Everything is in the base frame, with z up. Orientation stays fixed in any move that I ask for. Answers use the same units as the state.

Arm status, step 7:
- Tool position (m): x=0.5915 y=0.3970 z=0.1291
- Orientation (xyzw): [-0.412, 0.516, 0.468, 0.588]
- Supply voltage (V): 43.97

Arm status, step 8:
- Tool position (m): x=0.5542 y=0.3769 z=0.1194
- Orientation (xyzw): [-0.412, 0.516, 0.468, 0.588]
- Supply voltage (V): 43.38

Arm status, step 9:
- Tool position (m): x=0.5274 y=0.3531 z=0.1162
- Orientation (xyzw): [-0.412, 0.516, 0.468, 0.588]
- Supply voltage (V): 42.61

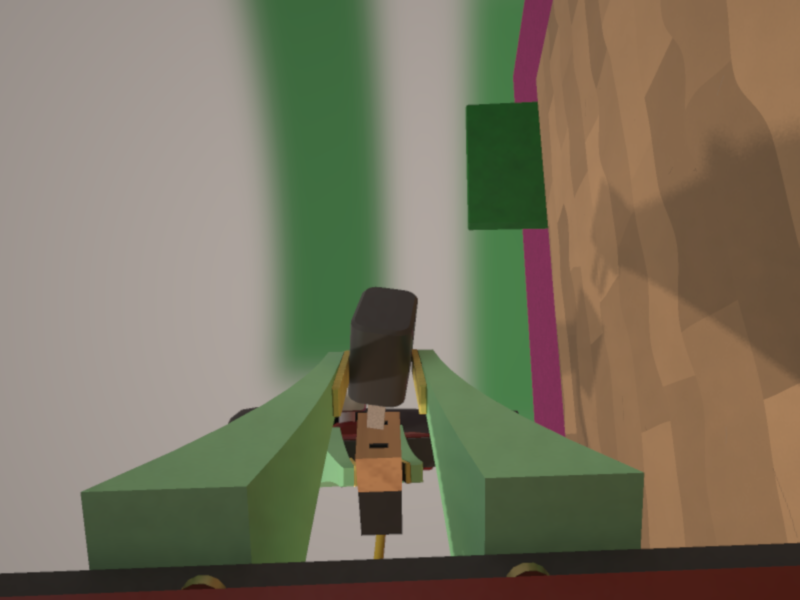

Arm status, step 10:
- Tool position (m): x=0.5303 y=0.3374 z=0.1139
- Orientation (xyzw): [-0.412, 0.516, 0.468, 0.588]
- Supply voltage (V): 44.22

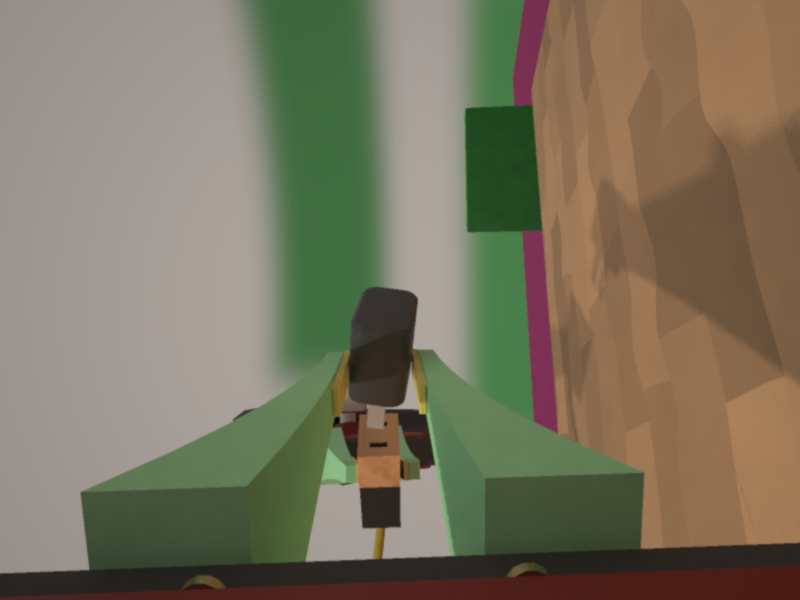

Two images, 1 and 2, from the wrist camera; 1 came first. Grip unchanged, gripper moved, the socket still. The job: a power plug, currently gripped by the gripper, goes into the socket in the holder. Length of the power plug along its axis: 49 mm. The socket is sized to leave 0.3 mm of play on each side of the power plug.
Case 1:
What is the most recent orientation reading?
[-0.412, 0.516, 0.468, 0.588]

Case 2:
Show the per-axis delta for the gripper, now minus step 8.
x=-0.0239 y=-0.0395 z=-0.0055
